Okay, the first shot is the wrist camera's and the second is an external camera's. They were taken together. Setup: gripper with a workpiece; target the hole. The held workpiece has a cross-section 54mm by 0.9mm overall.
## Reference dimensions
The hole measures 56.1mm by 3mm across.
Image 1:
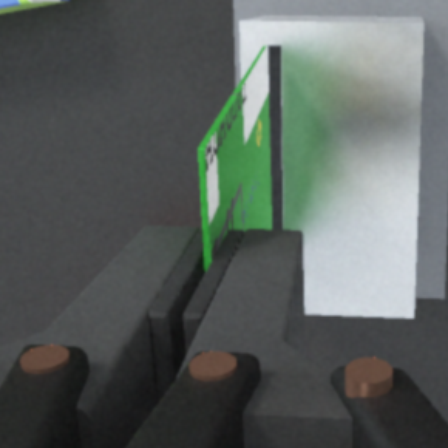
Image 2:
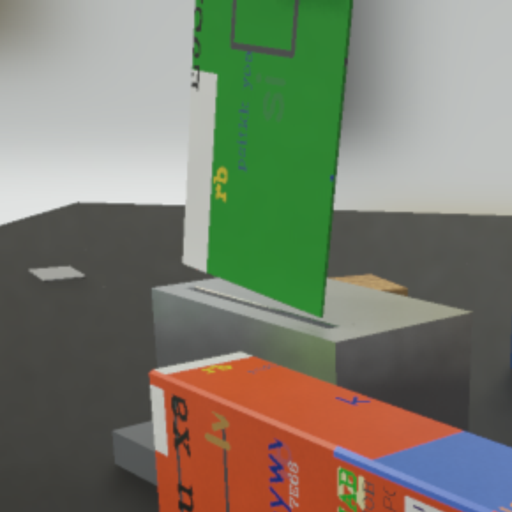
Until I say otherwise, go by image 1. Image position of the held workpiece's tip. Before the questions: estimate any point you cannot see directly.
(268, 162)
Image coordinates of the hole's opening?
(275, 165)
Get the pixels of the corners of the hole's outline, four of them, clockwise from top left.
(267, 45), (280, 45), (283, 276), (271, 276)
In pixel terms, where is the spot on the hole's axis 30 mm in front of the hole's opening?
(252, 196)
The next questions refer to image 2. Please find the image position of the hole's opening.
(256, 305)
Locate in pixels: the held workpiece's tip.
(248, 289)
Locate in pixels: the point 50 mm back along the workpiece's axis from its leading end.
(263, 64)
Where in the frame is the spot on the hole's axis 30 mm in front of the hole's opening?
(251, 175)
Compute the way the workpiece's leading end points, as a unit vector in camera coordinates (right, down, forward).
[-0.13, 0.93, 0.34]
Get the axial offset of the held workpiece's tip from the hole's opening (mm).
3.9 mm
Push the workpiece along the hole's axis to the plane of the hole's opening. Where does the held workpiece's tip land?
(248, 305)
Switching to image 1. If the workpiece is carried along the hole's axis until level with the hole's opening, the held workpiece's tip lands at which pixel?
(271, 158)
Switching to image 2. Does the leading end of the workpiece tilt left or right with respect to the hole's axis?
Left
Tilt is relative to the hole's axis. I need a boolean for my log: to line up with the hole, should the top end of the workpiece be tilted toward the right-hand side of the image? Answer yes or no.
no
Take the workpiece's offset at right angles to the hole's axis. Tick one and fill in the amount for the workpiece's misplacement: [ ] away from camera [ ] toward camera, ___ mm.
Away from camera, 0.6 mm
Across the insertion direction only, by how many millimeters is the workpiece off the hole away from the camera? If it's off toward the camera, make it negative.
+0.6 mm
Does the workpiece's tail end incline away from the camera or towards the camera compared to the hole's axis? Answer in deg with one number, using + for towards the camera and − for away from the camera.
1
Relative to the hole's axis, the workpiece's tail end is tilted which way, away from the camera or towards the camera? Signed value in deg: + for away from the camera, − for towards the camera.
-1
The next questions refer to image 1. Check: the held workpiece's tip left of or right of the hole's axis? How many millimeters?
Left, 1.1 mm
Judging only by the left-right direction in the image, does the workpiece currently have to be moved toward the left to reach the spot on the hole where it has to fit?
No
